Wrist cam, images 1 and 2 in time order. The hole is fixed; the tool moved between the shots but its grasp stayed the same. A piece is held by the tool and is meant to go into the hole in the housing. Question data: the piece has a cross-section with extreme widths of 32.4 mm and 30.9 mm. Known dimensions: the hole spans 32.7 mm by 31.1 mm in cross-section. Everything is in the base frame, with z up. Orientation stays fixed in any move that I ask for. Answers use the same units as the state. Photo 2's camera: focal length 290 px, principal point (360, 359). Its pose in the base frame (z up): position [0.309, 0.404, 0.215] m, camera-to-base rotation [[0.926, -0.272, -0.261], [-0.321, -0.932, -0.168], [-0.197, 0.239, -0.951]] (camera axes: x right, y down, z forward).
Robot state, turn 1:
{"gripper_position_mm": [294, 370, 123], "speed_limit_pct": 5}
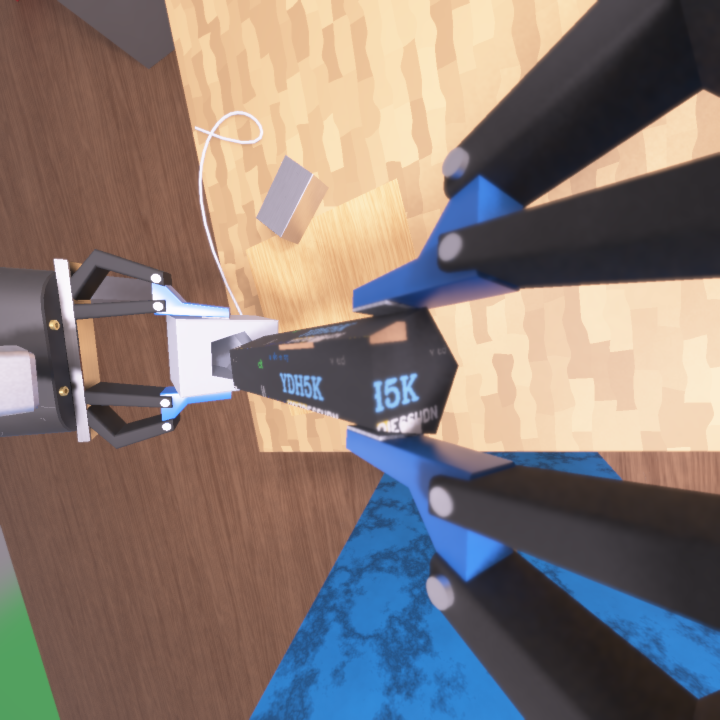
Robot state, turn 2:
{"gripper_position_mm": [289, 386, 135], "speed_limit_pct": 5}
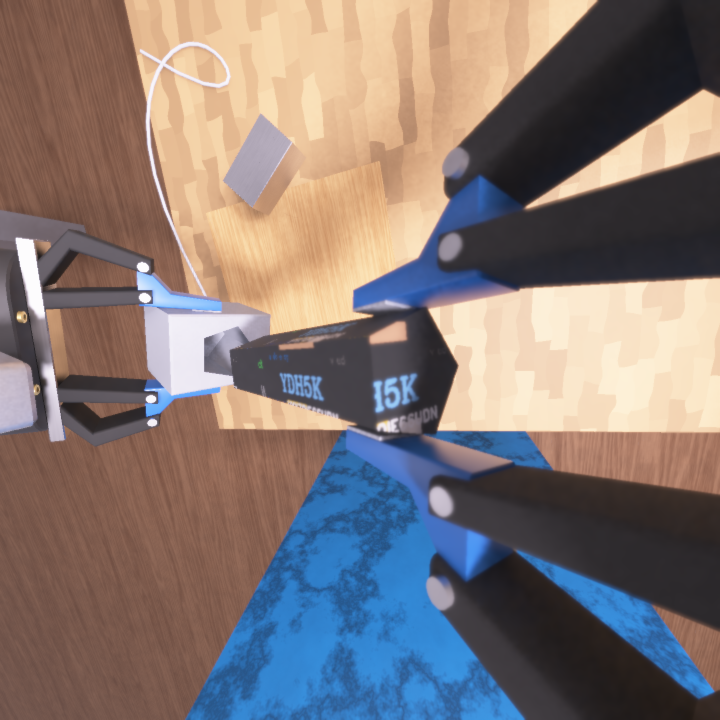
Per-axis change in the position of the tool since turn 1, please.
[-5, 16, 12]

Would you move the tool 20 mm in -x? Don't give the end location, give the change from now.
[-20, 0, 0]
